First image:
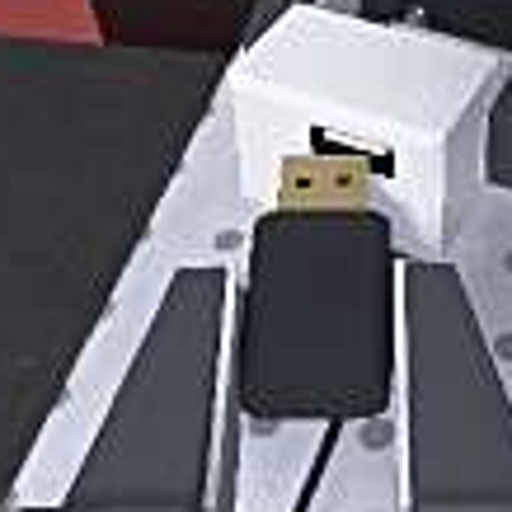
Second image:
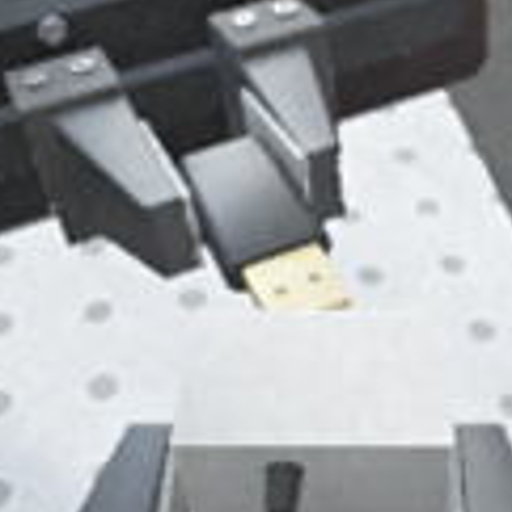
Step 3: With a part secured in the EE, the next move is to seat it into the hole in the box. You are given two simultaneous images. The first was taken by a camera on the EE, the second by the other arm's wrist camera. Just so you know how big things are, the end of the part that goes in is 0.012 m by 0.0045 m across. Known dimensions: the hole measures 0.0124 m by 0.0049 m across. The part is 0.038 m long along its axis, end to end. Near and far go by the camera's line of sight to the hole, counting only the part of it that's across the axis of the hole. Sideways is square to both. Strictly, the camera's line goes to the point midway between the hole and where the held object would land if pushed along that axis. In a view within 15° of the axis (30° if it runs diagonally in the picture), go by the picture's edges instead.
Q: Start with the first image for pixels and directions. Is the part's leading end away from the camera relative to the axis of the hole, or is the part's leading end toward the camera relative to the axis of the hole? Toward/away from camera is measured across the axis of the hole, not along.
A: away

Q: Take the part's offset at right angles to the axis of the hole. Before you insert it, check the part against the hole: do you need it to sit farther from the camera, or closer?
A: Closer

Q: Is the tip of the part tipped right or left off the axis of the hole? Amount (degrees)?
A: left, 24 degrees

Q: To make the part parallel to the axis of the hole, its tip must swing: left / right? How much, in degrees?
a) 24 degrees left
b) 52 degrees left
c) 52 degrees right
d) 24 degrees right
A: d

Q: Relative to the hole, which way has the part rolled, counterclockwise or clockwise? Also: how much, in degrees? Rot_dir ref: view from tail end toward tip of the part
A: 0 degrees
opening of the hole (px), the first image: (351, 151)
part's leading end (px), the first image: (326, 165)
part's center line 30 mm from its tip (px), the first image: (317, 342)
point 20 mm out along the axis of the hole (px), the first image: (277, 245)
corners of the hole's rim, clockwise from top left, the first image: (312, 124), (391, 150), (392, 177), (313, 151)
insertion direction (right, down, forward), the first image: [0.44, -0.49, 0.75]
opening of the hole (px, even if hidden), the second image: (294, 331)
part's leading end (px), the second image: (314, 321)
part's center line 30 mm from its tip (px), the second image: (238, 191)
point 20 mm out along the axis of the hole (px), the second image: (301, 226)
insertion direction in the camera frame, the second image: [0.00, 0.72, -0.69]
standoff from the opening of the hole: 0.28 cm
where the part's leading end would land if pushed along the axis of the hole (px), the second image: (313, 337)
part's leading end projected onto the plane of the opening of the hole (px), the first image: (335, 153)

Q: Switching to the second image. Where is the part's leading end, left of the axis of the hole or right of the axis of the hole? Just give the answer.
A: right

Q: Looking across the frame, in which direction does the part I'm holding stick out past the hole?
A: To the right.
